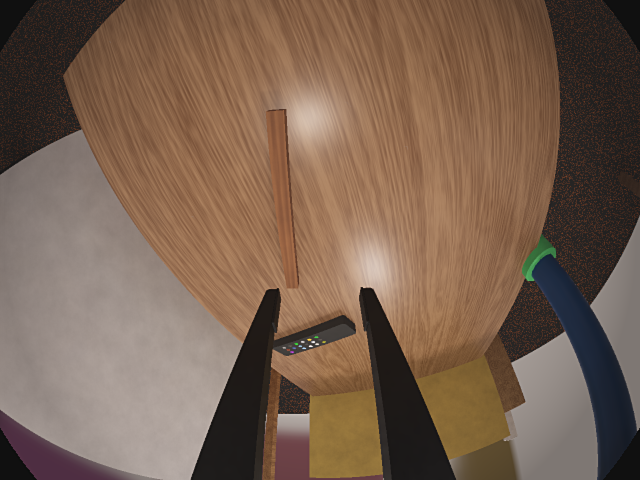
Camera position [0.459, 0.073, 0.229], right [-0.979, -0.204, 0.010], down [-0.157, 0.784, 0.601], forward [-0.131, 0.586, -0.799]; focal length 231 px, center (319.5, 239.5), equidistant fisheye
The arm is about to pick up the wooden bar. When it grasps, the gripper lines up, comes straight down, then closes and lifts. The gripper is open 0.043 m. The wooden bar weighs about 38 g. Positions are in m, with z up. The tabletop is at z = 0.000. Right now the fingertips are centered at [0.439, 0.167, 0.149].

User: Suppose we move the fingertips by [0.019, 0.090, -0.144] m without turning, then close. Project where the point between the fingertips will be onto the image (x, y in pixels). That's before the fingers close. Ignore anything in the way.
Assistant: [289, 248]

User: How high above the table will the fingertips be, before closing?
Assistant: 0.005 m

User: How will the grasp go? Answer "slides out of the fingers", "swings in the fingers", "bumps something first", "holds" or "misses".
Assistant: holds
